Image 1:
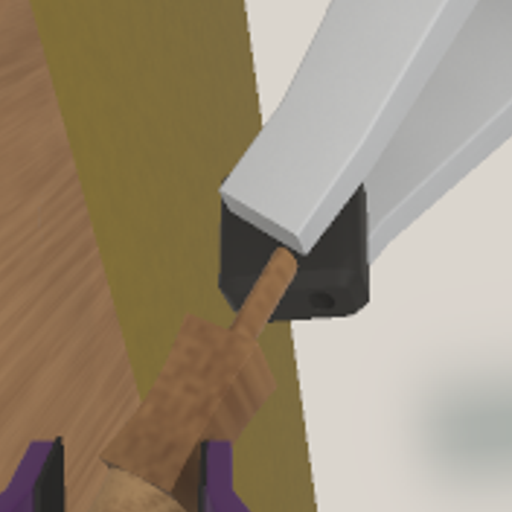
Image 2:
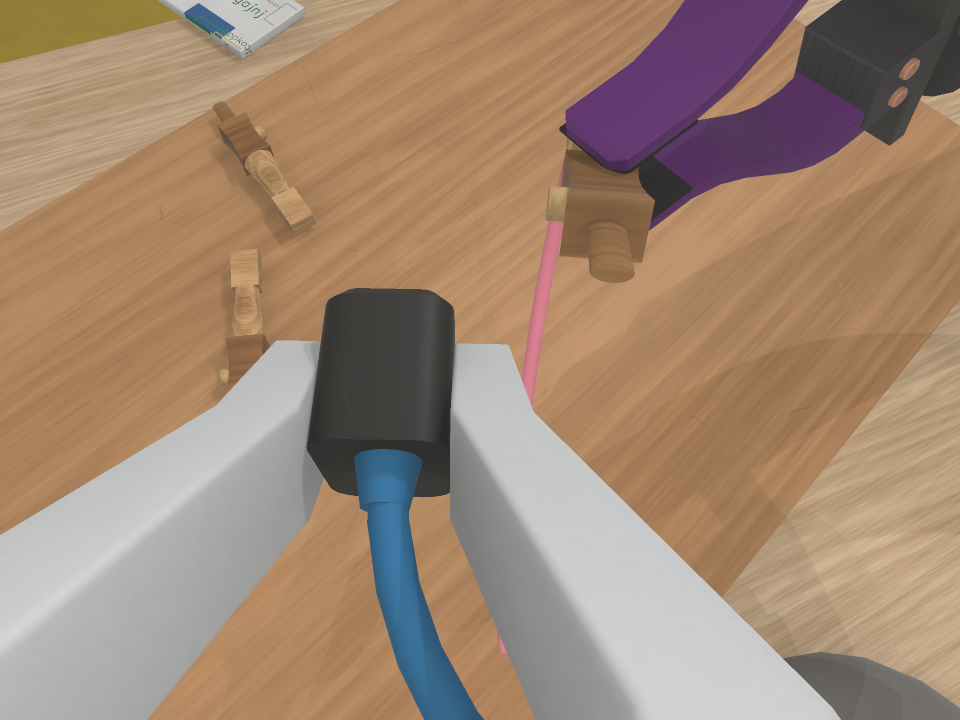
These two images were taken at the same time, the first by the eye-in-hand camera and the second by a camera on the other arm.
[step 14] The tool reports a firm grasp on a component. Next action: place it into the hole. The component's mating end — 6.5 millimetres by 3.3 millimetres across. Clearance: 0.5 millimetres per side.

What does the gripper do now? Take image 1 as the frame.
Tilt the component's rear end 28.0° right, pivoting on its tip. Move the component 5.2 mm right and 29.8 mm to the far side. Then guide it straight in.
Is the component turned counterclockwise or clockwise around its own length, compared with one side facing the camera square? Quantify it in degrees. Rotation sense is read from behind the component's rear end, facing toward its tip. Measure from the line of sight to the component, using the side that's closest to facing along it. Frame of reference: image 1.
Can't tell exactly from this view: probably between 20.0° counterclockwise and 49.0° counterclockwise. I'd look again from closer, or from another side.
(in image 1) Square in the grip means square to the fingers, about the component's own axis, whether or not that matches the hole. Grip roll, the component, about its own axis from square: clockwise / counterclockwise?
counterclockwise
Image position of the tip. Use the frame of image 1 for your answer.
(286, 259)
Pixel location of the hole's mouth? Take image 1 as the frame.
(321, 301)
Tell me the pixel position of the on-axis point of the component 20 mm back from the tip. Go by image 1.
(216, 378)
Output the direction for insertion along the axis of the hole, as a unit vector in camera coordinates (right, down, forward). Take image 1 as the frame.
[0.02, -0.93, 0.37]
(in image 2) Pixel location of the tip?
(612, 273)
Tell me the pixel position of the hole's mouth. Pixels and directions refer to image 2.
(399, 309)
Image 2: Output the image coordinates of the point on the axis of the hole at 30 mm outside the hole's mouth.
(411, 149)
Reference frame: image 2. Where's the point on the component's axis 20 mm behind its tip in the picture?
(604, 217)
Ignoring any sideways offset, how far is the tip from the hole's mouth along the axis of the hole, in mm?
6.6 mm
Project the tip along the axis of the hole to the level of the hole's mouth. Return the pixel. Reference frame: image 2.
(616, 312)
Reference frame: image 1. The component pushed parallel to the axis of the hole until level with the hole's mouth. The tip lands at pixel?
(287, 217)
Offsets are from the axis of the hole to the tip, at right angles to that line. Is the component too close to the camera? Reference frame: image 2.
No.
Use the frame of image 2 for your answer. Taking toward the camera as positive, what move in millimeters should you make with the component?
1.8 mm
